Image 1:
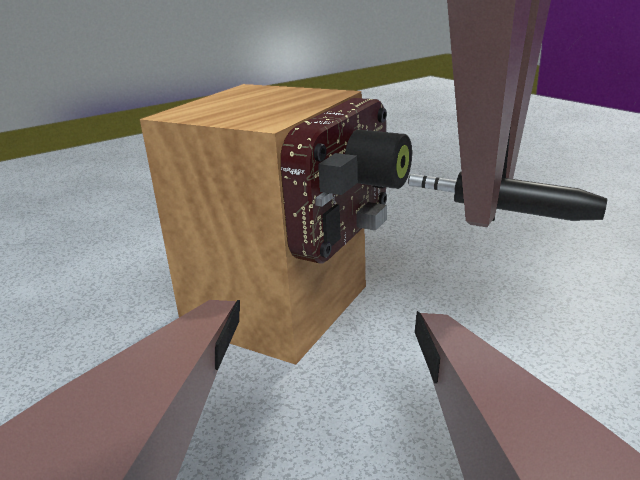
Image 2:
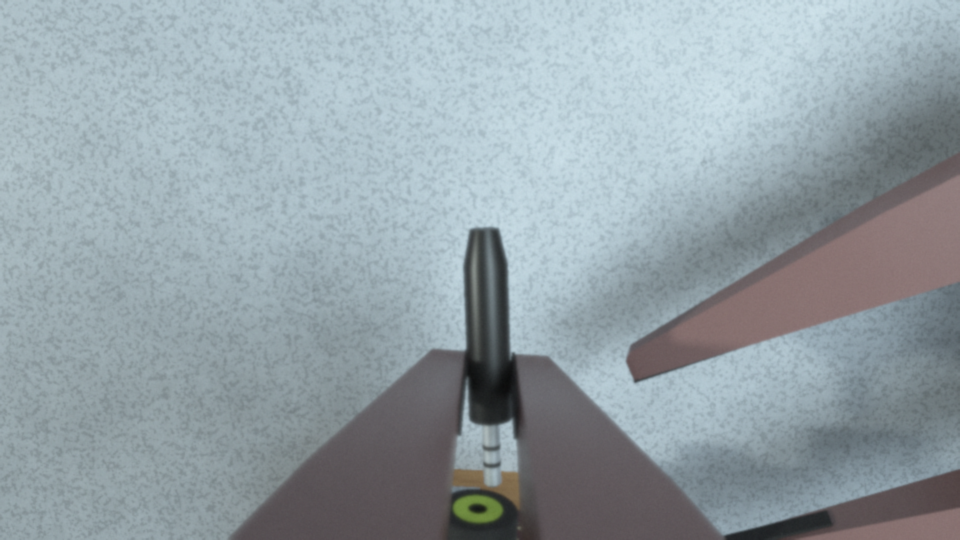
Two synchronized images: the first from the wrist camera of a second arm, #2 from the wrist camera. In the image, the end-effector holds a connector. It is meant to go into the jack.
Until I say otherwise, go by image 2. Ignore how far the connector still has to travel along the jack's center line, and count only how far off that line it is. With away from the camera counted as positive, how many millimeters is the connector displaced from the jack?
4 mm
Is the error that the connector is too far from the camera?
Yes
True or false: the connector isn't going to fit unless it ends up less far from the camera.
True
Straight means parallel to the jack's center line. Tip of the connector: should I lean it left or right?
Left.
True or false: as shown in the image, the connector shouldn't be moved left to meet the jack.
False
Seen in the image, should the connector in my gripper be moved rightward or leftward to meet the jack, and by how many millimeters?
Leftward, 3 mm
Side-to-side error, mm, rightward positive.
3 mm
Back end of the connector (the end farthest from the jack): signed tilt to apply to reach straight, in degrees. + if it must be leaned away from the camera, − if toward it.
-2.9°
